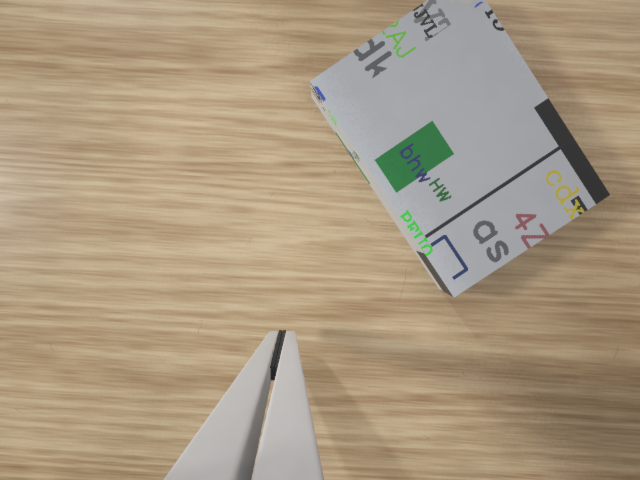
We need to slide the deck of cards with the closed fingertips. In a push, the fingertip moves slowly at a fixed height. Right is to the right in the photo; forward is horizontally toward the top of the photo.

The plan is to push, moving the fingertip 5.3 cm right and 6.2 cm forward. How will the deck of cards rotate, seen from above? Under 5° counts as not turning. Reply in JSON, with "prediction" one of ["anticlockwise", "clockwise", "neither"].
{"prediction": "neither"}
